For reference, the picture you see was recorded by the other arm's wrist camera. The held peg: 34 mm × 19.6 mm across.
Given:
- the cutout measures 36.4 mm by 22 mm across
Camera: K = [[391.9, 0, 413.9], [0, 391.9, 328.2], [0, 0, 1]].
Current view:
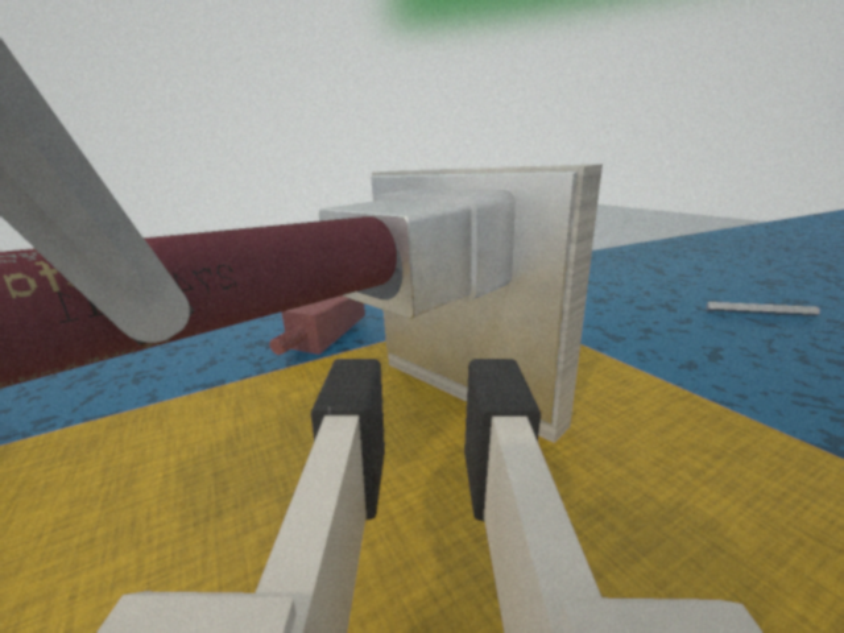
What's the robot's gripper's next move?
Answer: Tilt the held peg's back end 2° down in the image and 5° away from the camera, pivoting on its tip. Twist it 8° clockwise, as seen from its back end. Shift the held peg 3 mm down in the image. Then guide it straight in.
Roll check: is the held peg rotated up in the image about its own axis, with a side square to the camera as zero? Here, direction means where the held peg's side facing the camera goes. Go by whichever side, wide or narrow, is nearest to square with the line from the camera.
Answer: no
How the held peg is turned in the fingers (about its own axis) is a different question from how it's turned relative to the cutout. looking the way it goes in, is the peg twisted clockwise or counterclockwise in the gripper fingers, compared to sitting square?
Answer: counterclockwise
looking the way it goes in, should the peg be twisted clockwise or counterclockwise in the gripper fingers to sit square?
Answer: clockwise
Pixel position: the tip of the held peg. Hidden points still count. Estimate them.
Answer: (355, 252)
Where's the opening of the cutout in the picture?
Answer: (361, 260)
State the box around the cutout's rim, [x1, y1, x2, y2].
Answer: [328, 221, 402, 300]
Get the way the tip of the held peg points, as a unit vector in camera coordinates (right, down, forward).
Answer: [0.66, -0.27, 0.70]
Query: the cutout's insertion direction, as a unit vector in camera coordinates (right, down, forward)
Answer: [0.71, -0.32, 0.63]
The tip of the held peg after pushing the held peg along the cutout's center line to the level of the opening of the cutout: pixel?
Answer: (360, 251)
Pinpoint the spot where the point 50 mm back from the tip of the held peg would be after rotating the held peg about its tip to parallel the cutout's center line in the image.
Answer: (169, 297)
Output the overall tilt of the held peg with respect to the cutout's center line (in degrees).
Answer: 6°
